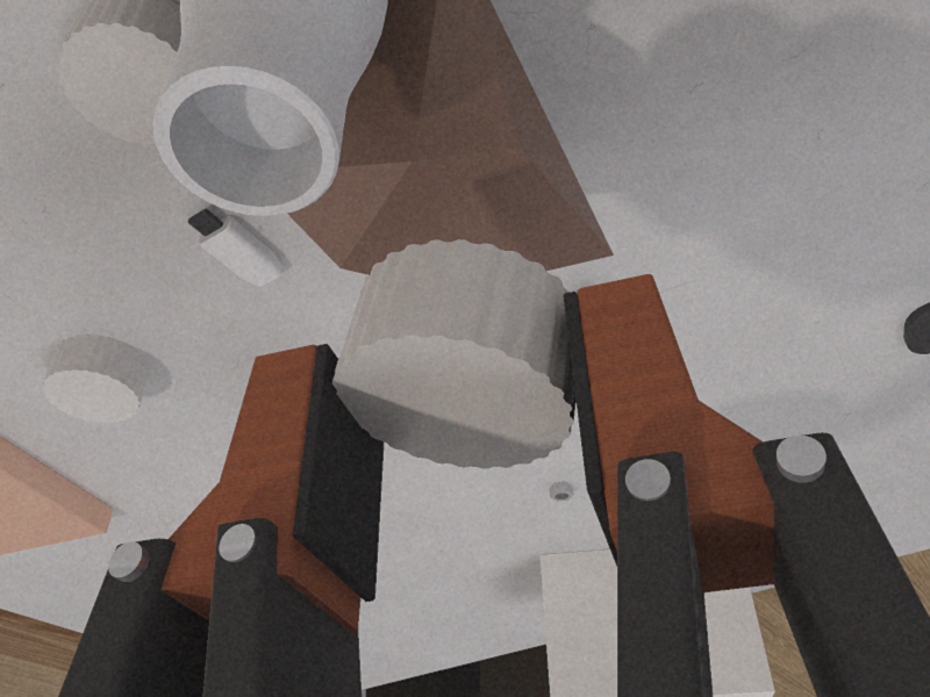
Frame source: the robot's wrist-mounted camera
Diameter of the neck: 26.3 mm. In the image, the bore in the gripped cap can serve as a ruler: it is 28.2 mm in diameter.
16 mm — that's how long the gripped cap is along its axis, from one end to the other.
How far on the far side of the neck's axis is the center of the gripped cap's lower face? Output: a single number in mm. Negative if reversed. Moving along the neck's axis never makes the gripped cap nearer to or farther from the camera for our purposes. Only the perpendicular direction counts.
12.4
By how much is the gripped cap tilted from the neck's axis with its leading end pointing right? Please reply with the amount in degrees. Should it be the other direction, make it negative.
10
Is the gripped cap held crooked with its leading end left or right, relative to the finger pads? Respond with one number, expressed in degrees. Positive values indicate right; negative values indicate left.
11
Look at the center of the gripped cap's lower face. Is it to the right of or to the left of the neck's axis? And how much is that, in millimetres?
34.8 mm right
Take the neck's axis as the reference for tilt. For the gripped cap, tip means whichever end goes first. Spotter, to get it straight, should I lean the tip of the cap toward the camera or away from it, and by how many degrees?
Away from the camera, 5°
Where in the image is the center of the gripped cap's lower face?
(471, 318)
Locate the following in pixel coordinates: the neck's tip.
(247, 149)
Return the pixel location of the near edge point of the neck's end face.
(243, 73)
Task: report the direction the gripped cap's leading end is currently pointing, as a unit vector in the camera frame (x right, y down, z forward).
[0.17, -0.80, 0.58]
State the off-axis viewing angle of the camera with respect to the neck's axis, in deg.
40
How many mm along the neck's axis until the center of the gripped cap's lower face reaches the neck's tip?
16.8 mm
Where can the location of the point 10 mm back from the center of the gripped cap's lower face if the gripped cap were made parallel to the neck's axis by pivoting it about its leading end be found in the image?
(472, 372)
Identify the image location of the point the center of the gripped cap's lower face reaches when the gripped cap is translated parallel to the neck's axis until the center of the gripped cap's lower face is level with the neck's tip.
(469, 240)
